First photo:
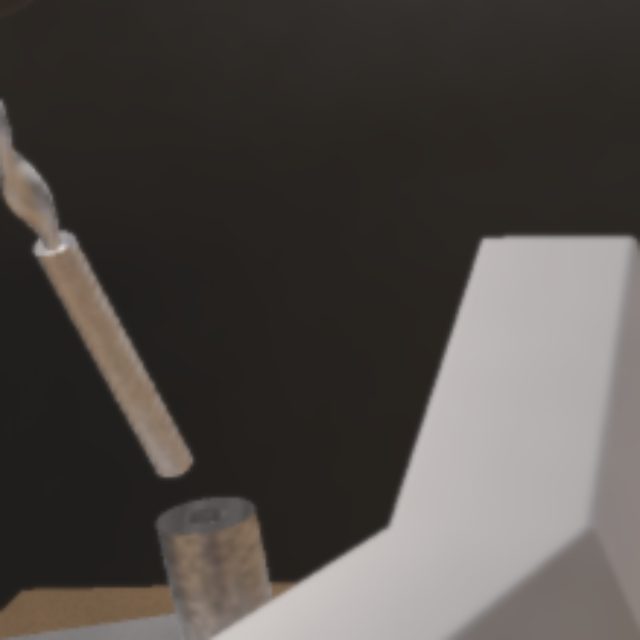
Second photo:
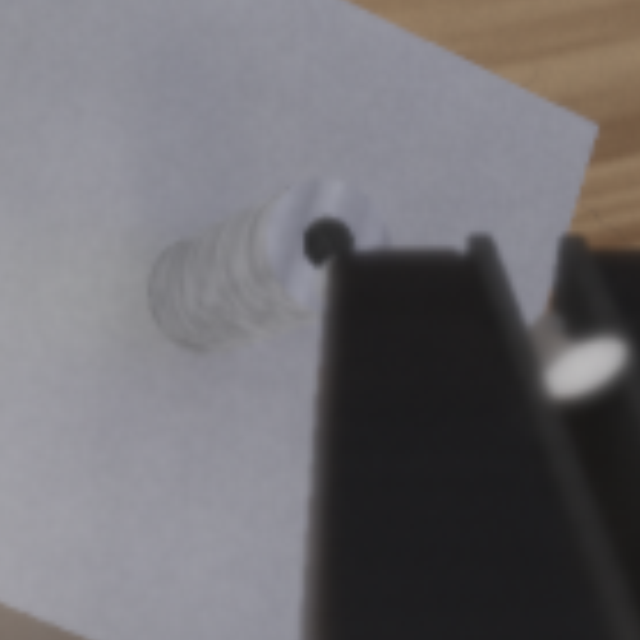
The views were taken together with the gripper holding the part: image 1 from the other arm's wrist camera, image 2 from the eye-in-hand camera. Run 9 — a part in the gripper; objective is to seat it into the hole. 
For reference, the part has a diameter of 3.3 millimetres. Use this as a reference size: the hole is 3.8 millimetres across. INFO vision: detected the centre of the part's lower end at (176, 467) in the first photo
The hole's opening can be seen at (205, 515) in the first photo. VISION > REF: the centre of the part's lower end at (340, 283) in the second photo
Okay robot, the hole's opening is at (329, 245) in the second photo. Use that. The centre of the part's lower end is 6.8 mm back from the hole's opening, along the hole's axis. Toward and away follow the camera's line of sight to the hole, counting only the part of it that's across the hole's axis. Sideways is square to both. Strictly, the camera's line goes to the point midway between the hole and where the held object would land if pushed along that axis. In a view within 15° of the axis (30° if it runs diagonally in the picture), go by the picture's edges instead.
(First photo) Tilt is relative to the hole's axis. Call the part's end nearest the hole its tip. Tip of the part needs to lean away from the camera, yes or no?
No
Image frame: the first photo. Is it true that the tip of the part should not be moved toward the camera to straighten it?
No
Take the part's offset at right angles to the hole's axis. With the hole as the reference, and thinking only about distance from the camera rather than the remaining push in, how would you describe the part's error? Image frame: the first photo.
Closer to the camera than the target
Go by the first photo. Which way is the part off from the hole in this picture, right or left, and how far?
Left, 2 mm
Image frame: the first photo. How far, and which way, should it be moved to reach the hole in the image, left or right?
2 mm right
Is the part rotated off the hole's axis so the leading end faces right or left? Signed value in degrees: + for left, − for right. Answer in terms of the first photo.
-13
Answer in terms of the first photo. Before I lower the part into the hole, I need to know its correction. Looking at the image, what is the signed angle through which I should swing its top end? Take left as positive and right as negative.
-13°
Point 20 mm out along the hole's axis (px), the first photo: (163, 312)
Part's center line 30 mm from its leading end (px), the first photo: (25, 192)
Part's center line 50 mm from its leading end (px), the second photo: (542, 353)
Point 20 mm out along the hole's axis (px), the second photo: (482, 183)
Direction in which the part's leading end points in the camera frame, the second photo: [-0.01, -0.01, 1.00]
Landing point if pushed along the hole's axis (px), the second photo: (294, 300)
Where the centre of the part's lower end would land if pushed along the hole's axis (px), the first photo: (190, 535)
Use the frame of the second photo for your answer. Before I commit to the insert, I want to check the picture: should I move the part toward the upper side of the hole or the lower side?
Move it toward the upper side in the picture.
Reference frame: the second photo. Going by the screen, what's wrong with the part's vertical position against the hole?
It's low
